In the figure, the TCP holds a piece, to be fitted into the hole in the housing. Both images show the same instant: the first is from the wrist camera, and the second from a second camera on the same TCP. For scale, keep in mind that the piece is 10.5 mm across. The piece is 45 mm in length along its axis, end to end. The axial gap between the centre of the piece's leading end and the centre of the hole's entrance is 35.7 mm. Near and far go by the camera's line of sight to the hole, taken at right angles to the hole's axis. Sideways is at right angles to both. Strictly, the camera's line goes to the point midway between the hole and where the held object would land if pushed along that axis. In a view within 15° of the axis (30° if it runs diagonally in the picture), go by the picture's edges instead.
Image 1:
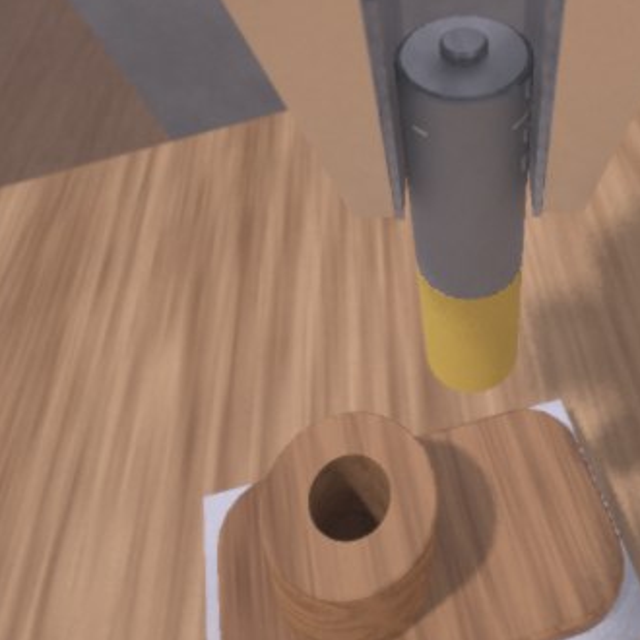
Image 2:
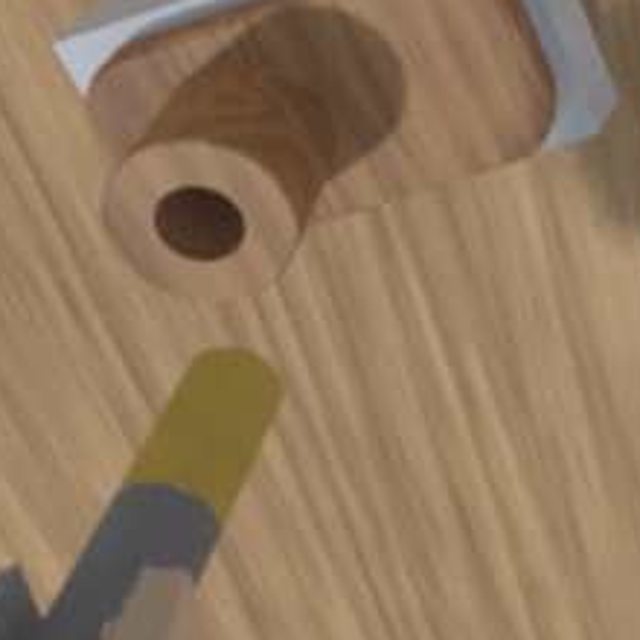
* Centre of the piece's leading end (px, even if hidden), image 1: (471, 349)
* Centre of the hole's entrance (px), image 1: (349, 496)
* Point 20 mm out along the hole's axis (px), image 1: (345, 426)
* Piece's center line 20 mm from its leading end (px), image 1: (469, 246)
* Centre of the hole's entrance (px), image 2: (200, 224)
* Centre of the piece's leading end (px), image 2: (236, 381)
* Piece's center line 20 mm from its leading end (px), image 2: (160, 529)
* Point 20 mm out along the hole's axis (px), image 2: (148, 313)
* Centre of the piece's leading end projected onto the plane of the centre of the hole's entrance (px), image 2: (312, 210)
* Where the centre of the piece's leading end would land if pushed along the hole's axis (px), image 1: (453, 488)
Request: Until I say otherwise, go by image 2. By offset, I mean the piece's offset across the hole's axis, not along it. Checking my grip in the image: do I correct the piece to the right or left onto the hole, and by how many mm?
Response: Left, 12.0 mm
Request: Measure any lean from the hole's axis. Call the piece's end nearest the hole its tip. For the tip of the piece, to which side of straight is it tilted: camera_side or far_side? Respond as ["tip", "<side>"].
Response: ["tip", "camera_side"]
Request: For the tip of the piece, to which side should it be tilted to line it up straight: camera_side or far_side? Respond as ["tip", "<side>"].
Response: ["tip", "far_side"]
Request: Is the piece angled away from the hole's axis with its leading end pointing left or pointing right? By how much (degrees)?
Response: Right, 2°
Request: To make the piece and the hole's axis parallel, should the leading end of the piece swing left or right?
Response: Left
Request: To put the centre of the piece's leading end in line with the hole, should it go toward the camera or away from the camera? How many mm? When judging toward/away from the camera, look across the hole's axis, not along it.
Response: Away, 9.0 mm
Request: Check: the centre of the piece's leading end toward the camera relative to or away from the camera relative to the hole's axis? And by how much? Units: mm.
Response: Toward, 9.0 mm
